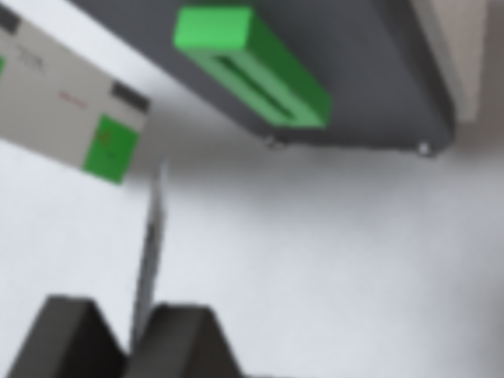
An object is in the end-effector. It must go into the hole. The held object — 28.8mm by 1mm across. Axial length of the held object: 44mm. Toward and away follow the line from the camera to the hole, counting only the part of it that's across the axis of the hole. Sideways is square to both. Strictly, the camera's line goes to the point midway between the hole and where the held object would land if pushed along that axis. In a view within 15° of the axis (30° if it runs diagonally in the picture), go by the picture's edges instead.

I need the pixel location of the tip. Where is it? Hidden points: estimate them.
(163, 188)
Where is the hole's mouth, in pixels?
(260, 92)
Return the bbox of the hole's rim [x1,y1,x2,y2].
[212, 57, 298, 120]
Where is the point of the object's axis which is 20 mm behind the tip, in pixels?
(142, 319)
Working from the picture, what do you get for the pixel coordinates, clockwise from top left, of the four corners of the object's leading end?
(159, 151), (166, 153), (167, 218), (161, 217)
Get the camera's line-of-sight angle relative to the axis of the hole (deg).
75°
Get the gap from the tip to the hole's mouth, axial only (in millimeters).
14.6 mm
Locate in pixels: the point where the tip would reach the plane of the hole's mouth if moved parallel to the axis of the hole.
(178, 94)
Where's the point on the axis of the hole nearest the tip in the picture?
(245, 192)
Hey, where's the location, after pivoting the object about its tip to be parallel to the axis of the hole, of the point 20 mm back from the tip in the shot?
(148, 322)
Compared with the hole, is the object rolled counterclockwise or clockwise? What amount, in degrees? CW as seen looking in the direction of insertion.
clockwise, 26°
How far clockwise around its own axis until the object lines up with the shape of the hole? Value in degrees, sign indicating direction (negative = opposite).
-26
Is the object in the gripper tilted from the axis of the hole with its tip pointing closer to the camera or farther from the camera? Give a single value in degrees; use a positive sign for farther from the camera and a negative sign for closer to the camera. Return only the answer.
12
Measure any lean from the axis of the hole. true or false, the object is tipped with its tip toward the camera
false
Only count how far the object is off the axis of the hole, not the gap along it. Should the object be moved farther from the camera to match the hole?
No
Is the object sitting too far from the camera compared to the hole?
Yes
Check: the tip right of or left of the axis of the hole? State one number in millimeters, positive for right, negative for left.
-12.2
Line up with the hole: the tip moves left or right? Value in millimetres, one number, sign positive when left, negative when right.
-12.2
